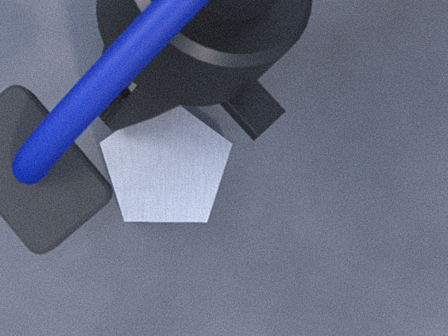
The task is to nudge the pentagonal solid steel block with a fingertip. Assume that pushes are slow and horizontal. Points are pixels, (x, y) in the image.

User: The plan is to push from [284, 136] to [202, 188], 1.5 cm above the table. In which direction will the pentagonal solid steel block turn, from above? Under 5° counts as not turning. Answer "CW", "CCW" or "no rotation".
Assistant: CW
